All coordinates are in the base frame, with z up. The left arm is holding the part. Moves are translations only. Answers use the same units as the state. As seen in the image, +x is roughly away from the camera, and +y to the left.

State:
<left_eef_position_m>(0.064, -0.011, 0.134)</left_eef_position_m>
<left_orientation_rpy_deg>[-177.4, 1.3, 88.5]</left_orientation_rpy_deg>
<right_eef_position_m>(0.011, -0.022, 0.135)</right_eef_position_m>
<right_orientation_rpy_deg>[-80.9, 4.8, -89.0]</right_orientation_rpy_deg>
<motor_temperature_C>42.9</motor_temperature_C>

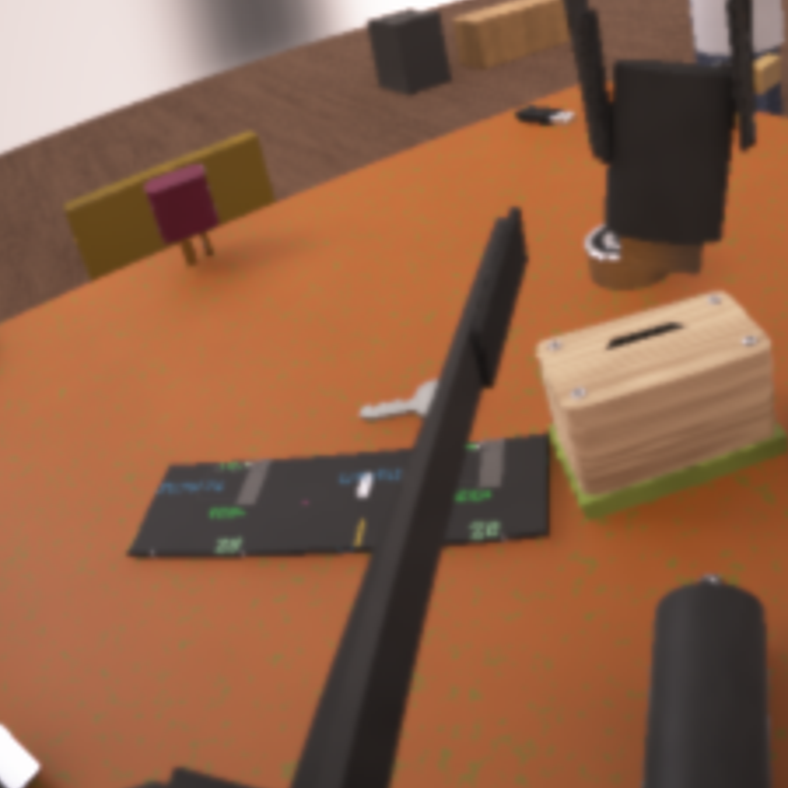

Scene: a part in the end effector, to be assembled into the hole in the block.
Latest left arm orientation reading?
[-177.4, 1.3, 88.5]
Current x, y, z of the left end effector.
(0.064, -0.011, 0.134)
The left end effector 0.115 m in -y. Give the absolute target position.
(0.064, -0.126, 0.134)
